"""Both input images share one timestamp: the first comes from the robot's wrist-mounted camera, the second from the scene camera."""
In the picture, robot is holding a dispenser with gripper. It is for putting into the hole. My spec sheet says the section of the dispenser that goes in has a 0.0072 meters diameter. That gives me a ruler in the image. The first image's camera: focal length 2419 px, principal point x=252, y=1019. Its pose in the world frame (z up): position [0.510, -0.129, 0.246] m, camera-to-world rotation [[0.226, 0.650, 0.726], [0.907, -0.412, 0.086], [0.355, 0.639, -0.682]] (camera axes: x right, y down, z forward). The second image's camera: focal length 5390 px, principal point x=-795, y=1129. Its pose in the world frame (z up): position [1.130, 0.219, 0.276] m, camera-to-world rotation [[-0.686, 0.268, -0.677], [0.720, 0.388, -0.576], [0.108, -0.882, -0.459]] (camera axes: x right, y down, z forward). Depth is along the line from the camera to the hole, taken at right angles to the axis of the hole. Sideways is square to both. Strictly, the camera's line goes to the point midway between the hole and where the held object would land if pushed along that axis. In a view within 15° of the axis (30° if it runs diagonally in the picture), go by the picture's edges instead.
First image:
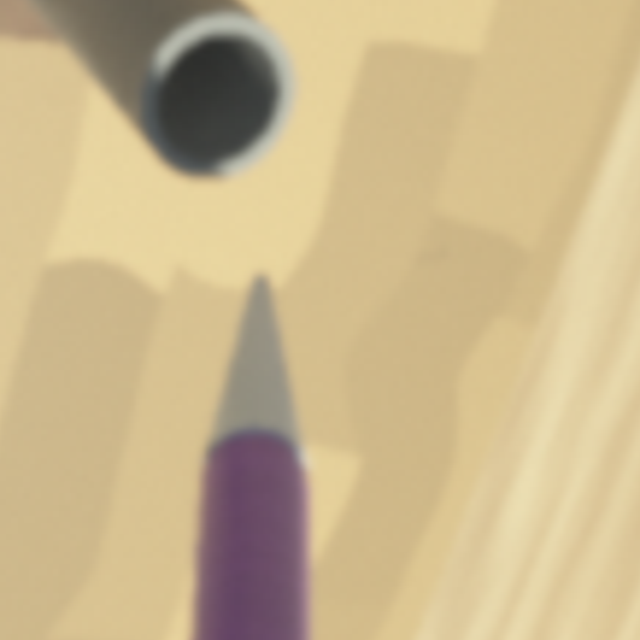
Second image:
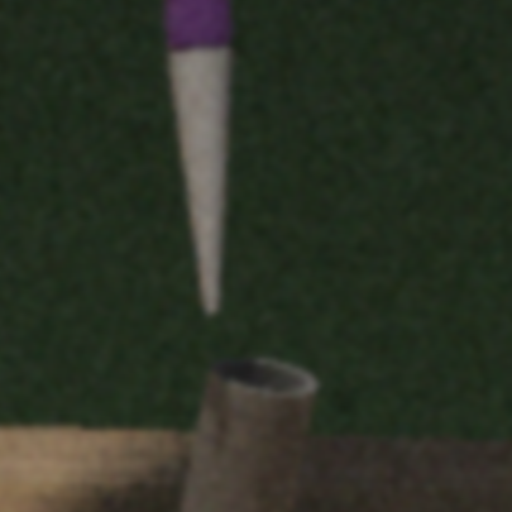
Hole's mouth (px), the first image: x=218, y=99
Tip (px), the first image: x=260, y=281
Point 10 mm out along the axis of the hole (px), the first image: x=266, y=151
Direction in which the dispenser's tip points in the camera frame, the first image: [0.02, -0.66, 0.75]
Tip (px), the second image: x=211, y=312
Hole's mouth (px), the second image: x=264, y=376
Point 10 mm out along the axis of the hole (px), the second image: x=281, y=294
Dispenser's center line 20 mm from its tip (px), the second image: x=203, y=135
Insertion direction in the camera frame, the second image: [-0.11, 0.88, 0.46]
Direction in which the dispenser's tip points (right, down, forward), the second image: [0.07, 0.99, 0.15]
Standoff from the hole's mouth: 8.9 mm
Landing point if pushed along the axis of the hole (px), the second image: x=197, y=385
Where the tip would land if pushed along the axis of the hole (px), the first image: x=219, y=232
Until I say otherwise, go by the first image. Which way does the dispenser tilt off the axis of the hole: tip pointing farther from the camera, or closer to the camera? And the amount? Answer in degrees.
15° farther
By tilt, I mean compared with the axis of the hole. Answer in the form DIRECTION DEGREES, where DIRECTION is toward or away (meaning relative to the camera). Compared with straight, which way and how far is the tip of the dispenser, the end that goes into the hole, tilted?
away 15
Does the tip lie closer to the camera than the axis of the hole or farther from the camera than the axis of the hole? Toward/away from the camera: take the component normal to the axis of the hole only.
Farther
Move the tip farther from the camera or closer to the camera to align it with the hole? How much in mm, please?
8.3 mm closer
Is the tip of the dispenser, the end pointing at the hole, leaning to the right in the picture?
Yes
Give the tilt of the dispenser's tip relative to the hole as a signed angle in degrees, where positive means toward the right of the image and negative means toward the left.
+16°
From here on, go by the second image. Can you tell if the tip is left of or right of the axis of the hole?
Left
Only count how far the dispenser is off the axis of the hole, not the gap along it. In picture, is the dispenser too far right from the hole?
No
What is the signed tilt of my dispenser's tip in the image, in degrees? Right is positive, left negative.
14°
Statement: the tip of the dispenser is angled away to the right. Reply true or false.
true
